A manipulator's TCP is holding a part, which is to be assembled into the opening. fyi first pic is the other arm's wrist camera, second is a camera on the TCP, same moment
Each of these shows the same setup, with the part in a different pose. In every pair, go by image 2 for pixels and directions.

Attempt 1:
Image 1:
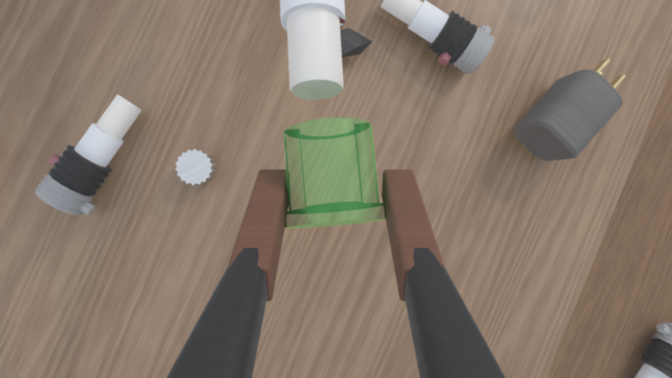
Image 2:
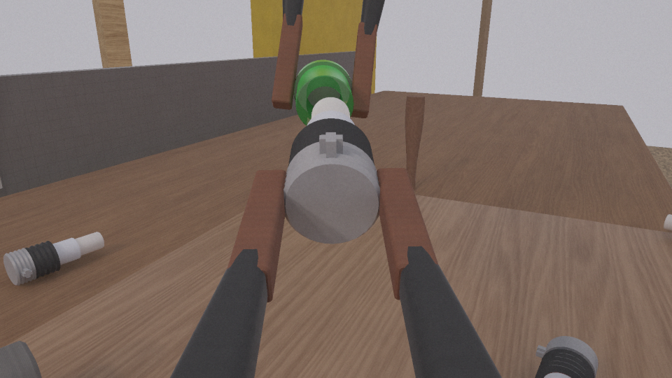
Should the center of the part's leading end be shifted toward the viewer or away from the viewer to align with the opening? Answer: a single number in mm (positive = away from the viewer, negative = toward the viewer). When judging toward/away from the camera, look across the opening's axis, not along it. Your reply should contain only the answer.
-1.0

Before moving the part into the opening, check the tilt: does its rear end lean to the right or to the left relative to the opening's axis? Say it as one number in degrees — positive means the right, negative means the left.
-2
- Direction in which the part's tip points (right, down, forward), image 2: [-0.02, -0.49, 0.87]

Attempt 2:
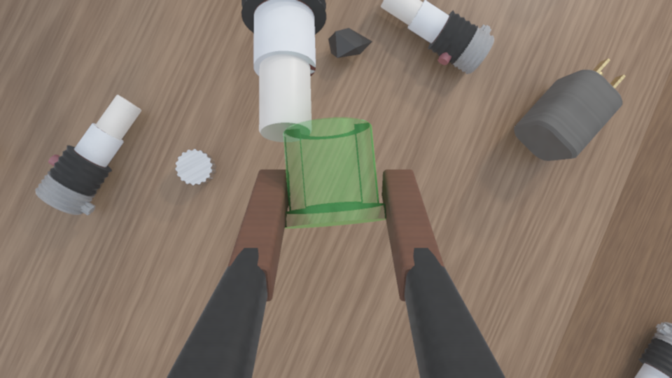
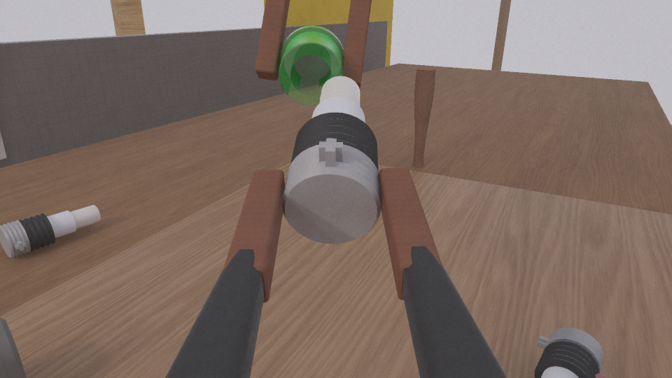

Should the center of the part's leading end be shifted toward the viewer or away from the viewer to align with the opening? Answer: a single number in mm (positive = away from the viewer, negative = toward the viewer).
-5.9

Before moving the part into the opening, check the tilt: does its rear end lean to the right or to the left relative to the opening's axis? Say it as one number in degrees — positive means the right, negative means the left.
-3
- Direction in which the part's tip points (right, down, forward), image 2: [0.05, -0.62, 0.78]
